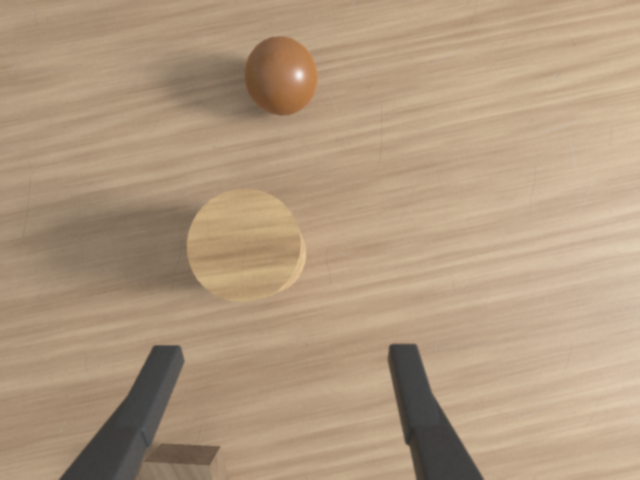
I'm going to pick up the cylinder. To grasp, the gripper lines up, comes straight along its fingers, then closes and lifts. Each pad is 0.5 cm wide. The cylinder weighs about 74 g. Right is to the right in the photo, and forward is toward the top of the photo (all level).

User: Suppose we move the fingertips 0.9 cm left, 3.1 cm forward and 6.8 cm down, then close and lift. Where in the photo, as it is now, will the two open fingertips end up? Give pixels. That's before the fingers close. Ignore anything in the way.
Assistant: (218, 260) and (343, 259)

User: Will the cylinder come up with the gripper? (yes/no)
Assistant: no

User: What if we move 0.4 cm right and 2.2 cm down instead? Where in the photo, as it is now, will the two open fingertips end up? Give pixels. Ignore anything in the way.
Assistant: (216, 341) and (387, 340)

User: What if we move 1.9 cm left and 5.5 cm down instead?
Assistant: (185, 329) and (323, 328)

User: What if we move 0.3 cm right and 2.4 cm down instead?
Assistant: (214, 340) and (383, 339)

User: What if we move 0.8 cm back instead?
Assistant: (182, 382) and (388, 380)

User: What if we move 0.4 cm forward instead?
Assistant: (184, 340) and (387, 339)
